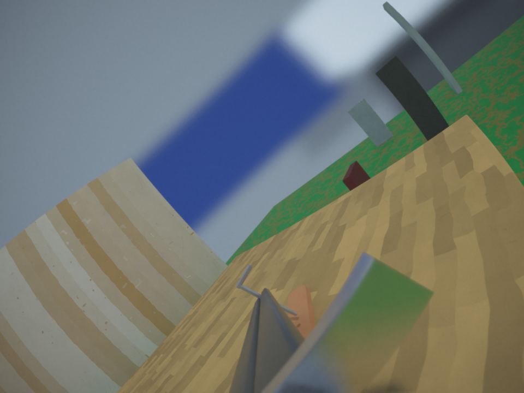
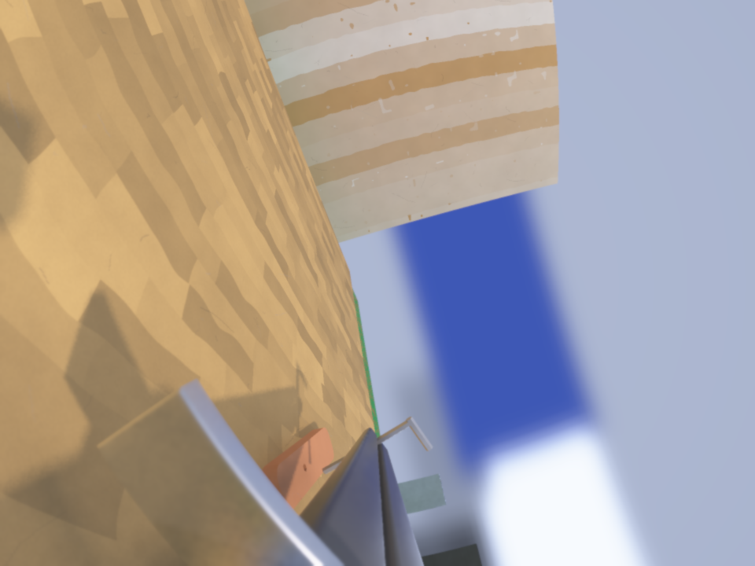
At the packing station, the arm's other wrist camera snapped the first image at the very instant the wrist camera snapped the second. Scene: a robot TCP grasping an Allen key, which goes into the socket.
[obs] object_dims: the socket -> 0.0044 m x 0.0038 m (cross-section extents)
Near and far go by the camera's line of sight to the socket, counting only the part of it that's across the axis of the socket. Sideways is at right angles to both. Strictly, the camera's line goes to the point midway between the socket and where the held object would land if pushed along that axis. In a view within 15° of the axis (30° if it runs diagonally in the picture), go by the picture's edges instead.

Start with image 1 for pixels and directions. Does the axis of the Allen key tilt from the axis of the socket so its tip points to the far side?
no
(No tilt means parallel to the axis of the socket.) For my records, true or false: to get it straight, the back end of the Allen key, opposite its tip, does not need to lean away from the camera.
True
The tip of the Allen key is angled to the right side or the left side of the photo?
It is angled to the right side.
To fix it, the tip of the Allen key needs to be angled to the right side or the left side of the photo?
It needs to be angled to the left side.
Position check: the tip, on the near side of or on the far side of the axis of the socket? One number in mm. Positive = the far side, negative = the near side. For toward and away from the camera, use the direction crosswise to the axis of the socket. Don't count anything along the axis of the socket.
+1.1
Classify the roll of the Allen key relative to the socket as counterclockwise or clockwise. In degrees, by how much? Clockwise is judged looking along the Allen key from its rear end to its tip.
Hard to tell from this view: probably between 19° clockwise and 27° counterclockwise. A closer look or another angle would help.
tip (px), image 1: (296, 314)
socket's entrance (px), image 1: (298, 325)
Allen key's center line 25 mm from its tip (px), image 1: (268, 300)
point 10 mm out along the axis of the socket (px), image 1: (290, 318)
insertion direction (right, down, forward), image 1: [0.68, 0.73, 0.06]
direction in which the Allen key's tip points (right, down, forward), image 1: [0.87, 0.50, 0.00]
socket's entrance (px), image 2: (304, 467)
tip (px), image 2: (323, 471)
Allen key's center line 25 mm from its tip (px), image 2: (366, 448)
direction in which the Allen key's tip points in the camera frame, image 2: [-0.84, 0.55, 0.00]
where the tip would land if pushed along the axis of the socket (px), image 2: (309, 473)
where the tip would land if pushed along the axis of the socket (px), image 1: (302, 319)
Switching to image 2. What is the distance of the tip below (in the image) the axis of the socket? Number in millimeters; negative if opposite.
+3.5
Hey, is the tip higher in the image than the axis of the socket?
no
